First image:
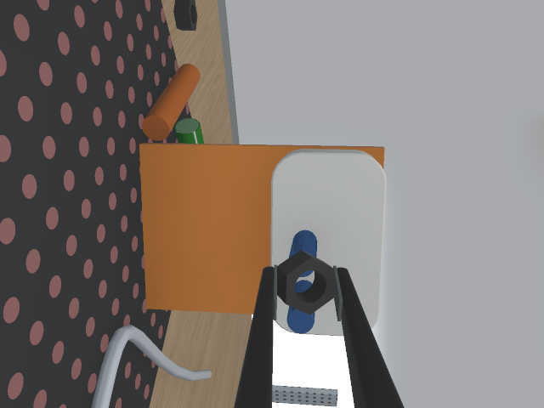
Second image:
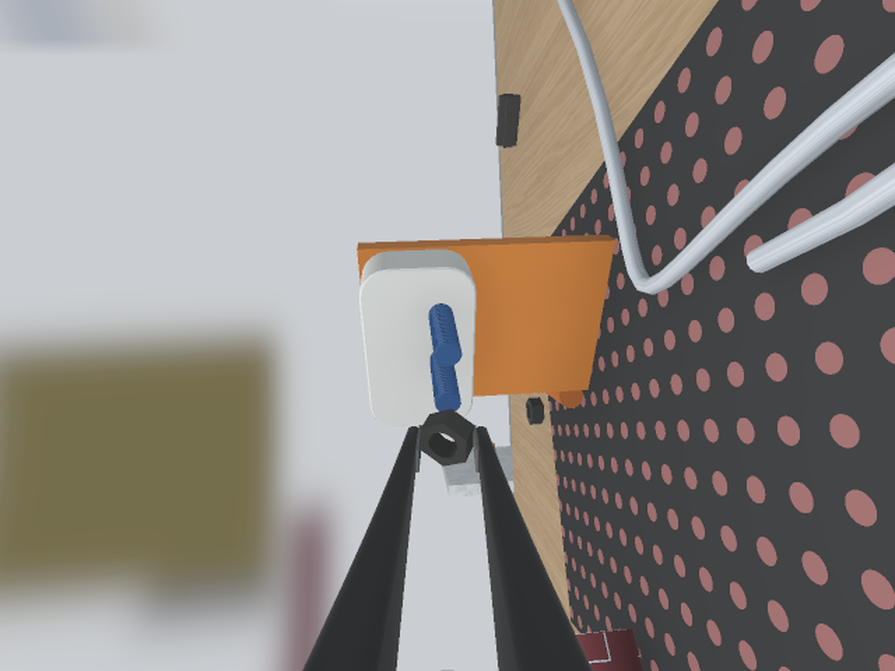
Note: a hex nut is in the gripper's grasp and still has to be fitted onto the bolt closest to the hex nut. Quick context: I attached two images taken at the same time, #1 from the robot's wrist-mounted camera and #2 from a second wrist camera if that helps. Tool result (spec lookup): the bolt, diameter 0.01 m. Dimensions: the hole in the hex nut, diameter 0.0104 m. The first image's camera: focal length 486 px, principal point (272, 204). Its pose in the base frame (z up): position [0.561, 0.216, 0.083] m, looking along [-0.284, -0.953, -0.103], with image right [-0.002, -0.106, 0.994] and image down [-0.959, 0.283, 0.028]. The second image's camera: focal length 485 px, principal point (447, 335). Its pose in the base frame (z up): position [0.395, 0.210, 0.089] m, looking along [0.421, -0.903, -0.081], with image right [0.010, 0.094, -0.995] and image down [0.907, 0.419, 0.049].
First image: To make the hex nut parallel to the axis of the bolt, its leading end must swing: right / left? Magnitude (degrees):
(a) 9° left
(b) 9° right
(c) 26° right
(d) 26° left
c
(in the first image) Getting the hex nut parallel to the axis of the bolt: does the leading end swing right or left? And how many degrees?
26° right
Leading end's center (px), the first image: (299, 277)
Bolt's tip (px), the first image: (301, 264)
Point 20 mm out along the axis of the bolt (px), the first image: (298, 284)
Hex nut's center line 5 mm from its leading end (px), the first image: (306, 282)
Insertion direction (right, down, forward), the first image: [0.11, -0.19, 0.98]
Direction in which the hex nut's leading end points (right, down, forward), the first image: [-0.34, -0.19, 0.92]
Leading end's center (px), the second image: (451, 429)
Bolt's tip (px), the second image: (448, 403)
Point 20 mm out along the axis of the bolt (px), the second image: (453, 441)
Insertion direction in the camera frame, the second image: [-0.09, -0.51, 0.86]
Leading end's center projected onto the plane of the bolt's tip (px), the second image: (447, 403)
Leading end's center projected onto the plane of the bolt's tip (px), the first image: (301, 264)
